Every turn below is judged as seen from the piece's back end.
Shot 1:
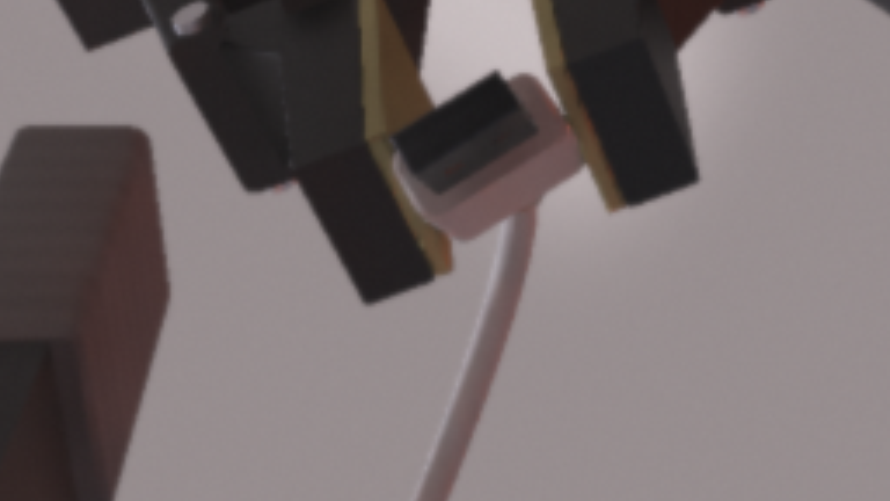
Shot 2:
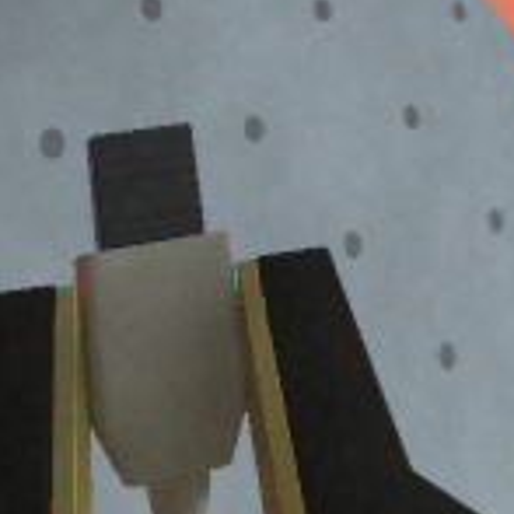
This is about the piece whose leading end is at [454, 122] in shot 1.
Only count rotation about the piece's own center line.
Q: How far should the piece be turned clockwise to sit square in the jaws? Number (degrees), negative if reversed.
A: -12

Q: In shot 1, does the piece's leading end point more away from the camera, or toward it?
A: Toward

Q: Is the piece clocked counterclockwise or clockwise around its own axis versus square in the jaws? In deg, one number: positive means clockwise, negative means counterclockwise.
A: +12
